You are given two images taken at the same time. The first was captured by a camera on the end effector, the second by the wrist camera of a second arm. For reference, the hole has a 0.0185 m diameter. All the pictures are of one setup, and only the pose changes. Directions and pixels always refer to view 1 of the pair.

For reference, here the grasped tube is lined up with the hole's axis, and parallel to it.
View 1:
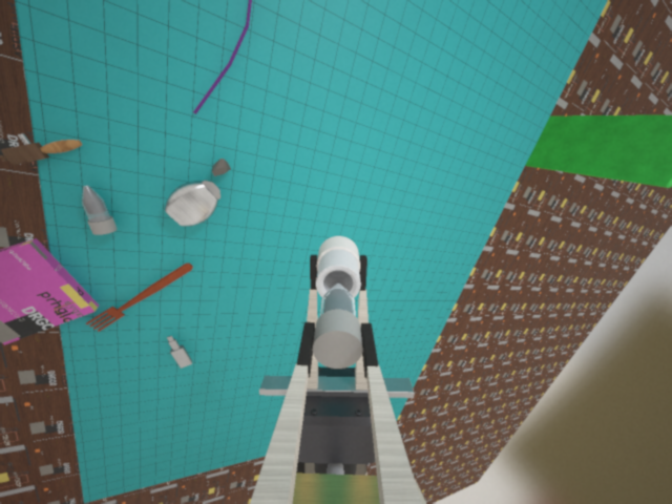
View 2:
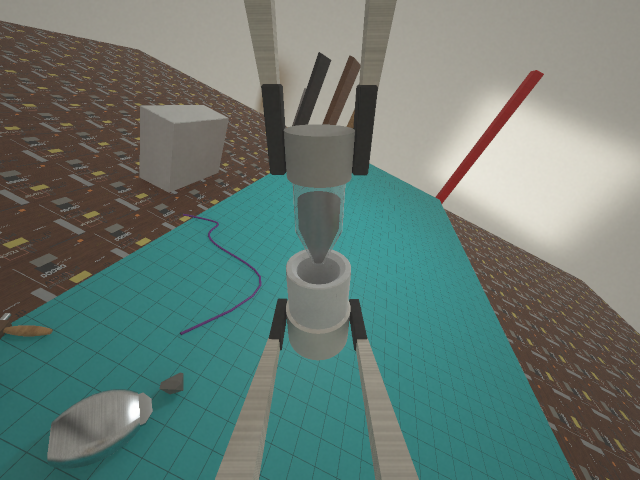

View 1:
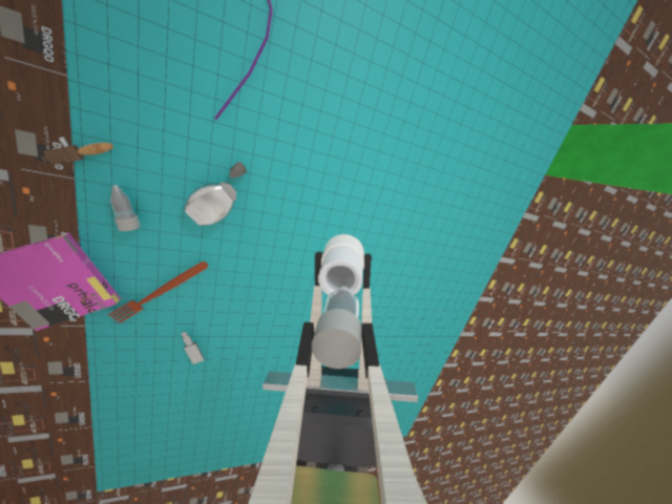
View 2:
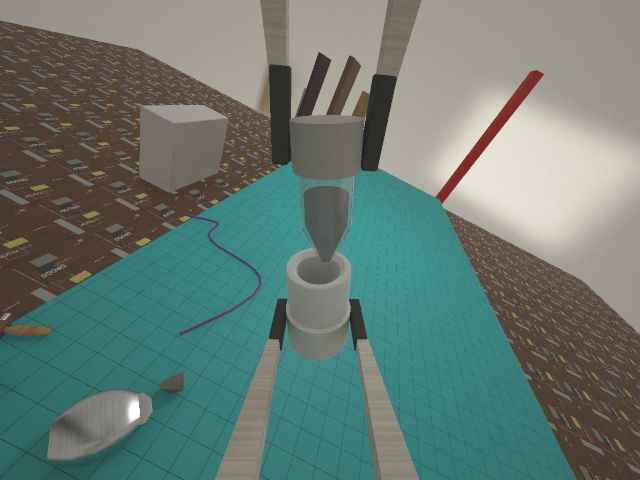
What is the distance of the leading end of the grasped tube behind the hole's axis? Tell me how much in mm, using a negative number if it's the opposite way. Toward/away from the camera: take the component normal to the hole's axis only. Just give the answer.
3.0

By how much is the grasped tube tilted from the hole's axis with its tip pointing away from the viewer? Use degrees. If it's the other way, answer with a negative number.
0.6

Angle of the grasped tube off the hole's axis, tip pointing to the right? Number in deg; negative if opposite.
1.2

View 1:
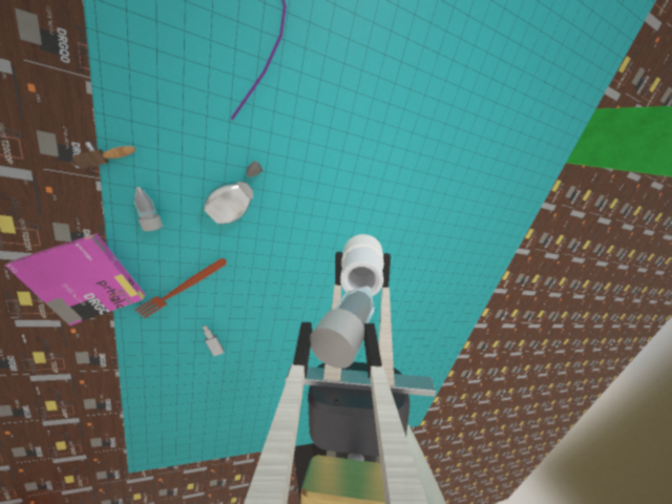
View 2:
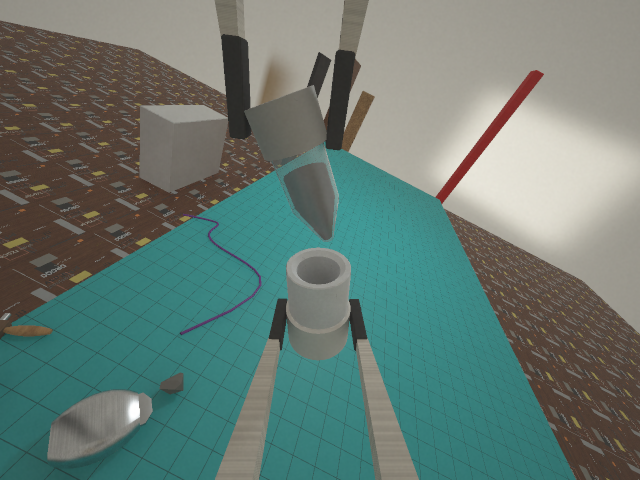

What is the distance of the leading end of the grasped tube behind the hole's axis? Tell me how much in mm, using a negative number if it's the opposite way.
-1.6

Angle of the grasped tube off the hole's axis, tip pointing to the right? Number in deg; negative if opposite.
17.8
